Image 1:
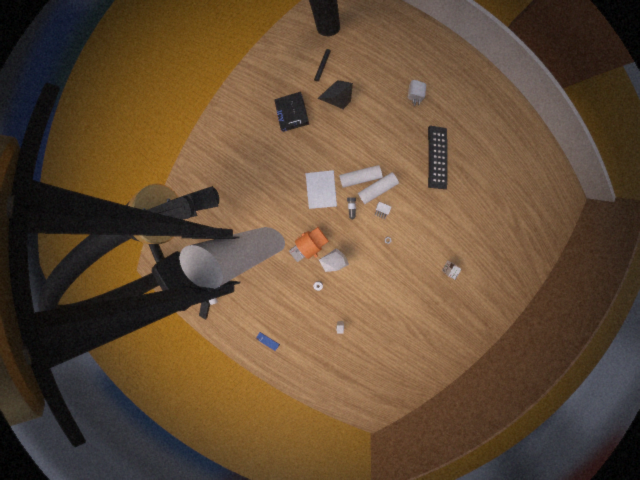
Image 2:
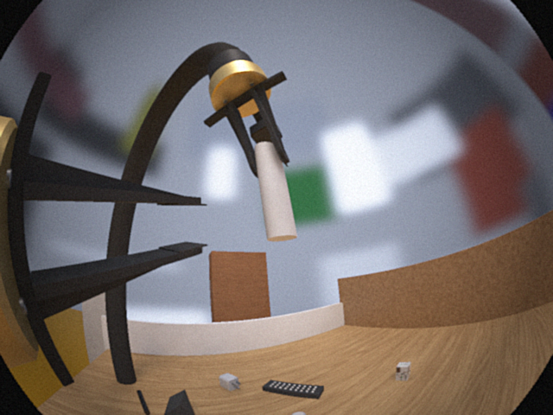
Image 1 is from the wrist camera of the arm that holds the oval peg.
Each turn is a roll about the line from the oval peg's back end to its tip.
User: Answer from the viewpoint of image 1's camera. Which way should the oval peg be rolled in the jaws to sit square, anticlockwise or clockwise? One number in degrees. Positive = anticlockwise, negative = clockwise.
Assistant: 21
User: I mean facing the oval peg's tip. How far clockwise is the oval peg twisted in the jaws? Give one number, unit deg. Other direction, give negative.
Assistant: -21
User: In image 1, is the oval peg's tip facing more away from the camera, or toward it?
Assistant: Away
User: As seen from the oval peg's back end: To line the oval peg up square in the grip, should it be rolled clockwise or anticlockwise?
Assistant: Anticlockwise
